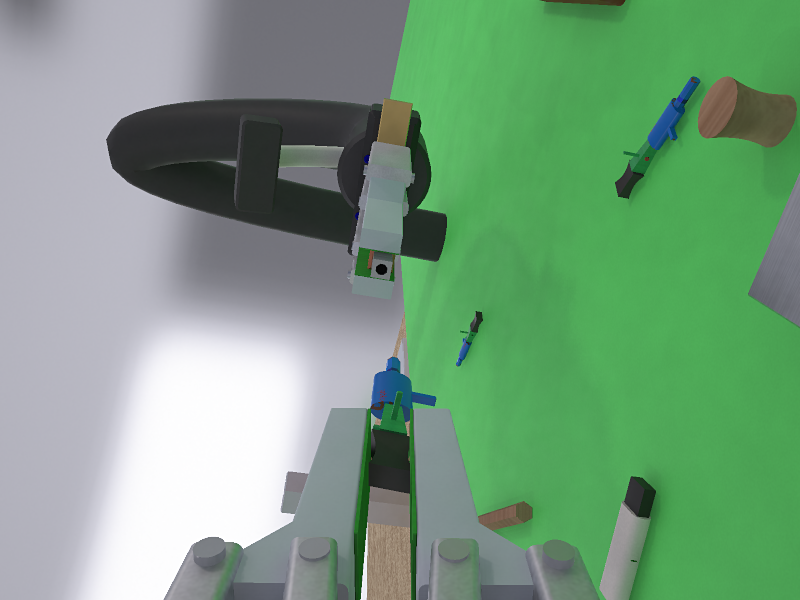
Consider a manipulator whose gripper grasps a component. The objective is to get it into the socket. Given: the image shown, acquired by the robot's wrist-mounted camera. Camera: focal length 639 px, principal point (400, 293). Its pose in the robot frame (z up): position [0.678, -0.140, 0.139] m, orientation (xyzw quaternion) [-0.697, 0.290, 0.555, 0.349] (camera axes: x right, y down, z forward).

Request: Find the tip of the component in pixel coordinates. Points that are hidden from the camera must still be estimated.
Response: (393, 362)

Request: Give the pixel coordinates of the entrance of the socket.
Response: (381, 269)

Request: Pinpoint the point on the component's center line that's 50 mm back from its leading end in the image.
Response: (390, 450)

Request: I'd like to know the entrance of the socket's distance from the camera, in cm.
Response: 25.2 cm

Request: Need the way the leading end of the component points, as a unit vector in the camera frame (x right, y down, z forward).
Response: [0.00, -0.29, 0.96]

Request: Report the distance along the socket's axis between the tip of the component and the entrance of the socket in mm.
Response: 68 mm

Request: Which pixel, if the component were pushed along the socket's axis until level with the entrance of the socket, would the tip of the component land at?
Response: (392, 288)

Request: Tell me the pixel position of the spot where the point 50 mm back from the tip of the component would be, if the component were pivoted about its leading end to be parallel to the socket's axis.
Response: (394, 459)

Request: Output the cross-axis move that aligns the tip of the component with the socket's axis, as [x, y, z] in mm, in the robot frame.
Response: [6.7, 2.3, 5.8]

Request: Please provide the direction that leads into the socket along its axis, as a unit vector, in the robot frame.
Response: [-0.28, 0.96, -0.06]

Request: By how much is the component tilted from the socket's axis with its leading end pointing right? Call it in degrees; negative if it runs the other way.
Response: 1

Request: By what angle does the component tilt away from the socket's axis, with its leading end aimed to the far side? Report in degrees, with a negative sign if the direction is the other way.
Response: 3

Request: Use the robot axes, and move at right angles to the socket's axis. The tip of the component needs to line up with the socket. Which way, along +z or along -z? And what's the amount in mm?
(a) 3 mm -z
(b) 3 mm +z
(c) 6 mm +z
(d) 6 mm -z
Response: c

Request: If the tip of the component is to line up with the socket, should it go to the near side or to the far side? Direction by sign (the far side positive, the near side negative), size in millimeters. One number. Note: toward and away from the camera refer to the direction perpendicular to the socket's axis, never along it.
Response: -8

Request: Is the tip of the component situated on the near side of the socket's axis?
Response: No
